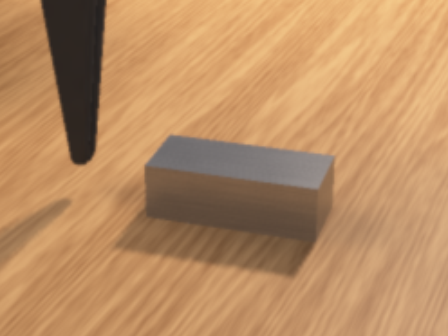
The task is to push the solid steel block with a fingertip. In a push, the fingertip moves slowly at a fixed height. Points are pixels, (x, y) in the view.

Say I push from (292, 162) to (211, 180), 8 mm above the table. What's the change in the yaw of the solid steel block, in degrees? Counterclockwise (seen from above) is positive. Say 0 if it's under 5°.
20
